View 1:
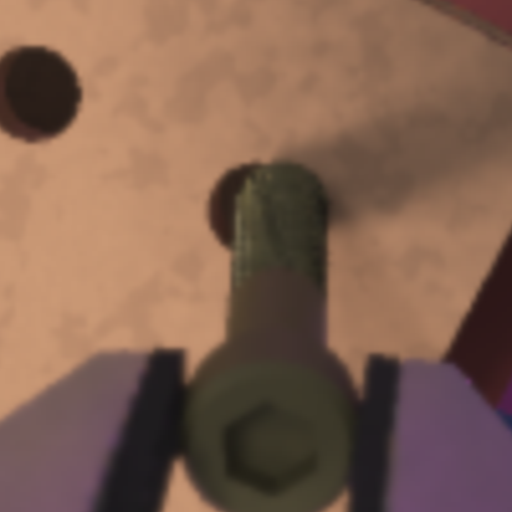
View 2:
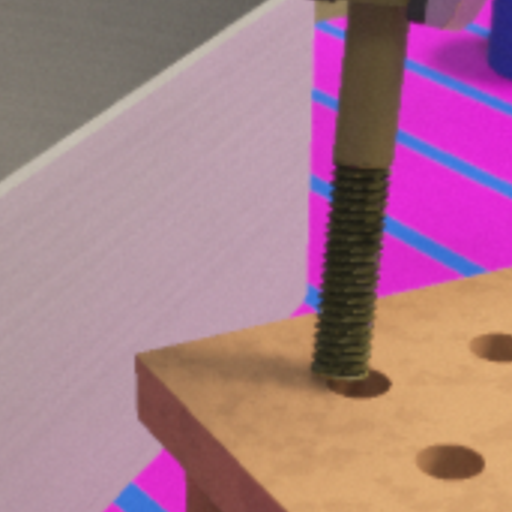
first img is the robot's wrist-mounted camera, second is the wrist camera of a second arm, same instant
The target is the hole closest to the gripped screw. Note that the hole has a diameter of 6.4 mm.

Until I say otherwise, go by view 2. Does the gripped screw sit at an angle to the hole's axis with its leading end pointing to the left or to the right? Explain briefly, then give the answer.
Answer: Leading end at (339, 373)
30 mm back along its center line: (375, 48)
If it were straight, that would be at (352, 63)
The difference has a component of 21.7 px to the right
At about 11.28 px/mm, that's 21.7 / 11.28 = 1.9 mm
Its back end leans asin(1.9 / 30) = 4° that way, so its leading end points to the left
=> left

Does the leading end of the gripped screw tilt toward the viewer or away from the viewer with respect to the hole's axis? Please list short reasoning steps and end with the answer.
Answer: If it were straight, the gripped screw would be seen about 62° from end-on
It's seen about 74° from end-on
Its back end leans 74 - 62 = 12° away from the viewer, so its leading end points toward the viewer
=> toward

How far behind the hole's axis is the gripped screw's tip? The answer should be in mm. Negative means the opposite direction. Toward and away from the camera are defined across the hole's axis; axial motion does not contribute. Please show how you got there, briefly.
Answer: Leading end at (339, 373), hole at (358, 382)
Gap along the axis ≈ 0.8 mm
Pushed straight in, it lands at (339, 380)
Its miss has a component of 2.0 px away from the viewer
Scale that way ≈ 4.91 px/mm
Offset = 2.0 / 4.91 = 0.4 mm
=> 0.4
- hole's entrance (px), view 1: (256, 210)
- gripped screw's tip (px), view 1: (283, 202)
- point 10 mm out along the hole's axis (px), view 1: (241, 228)
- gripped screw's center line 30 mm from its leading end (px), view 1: (273, 380)
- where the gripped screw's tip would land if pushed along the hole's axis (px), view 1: (284, 200)
